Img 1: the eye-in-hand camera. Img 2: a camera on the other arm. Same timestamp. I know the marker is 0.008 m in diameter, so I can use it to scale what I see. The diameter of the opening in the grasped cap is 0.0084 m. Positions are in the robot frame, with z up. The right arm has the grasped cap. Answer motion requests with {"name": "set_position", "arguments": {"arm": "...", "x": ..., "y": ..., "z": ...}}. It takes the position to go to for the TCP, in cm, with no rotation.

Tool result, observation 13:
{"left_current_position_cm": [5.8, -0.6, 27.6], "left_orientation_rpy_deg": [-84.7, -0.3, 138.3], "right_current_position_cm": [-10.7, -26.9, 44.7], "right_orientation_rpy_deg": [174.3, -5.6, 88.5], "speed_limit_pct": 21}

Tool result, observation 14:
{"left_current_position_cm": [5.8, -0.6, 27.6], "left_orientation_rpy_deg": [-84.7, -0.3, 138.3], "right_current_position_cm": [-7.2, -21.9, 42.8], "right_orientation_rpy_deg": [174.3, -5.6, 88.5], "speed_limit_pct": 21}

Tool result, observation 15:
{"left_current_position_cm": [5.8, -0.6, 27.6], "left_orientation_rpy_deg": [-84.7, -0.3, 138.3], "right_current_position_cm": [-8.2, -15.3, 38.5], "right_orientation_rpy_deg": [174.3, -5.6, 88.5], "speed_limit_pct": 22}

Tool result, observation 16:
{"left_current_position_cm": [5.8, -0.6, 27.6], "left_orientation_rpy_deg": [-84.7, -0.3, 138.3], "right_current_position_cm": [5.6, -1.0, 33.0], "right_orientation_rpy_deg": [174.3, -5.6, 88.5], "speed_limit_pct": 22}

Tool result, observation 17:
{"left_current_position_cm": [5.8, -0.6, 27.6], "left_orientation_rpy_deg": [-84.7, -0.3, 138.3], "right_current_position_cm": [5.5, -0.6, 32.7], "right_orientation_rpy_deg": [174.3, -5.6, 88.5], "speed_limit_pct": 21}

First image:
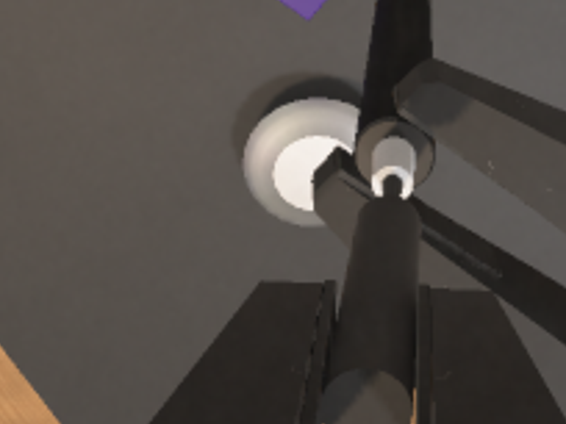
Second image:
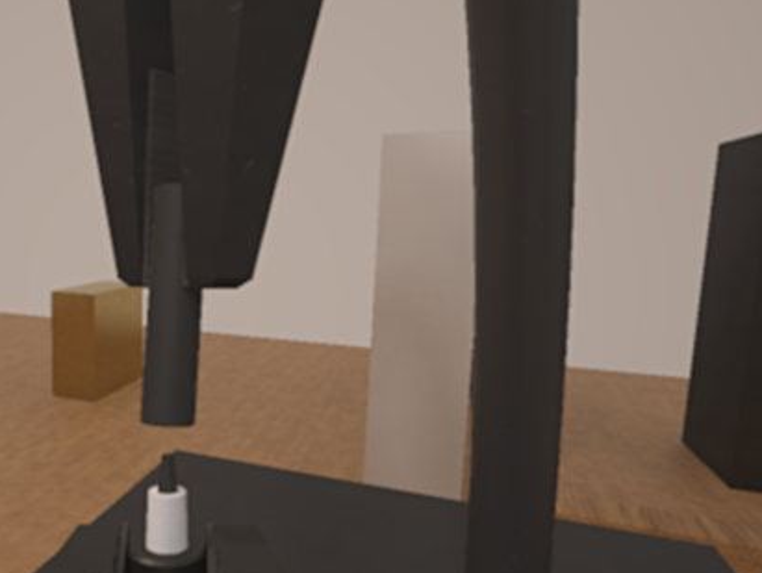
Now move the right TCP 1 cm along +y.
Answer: {"name": "set_position", "arguments": {"arm": "right", "x": 5.5, "y": 0.4, "z": 32.7}}
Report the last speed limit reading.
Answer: 21%
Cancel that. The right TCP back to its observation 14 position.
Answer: {"name": "set_position", "arguments": {"arm": "right", "x": -7.2, "y": -21.9, "z": 42.8}}
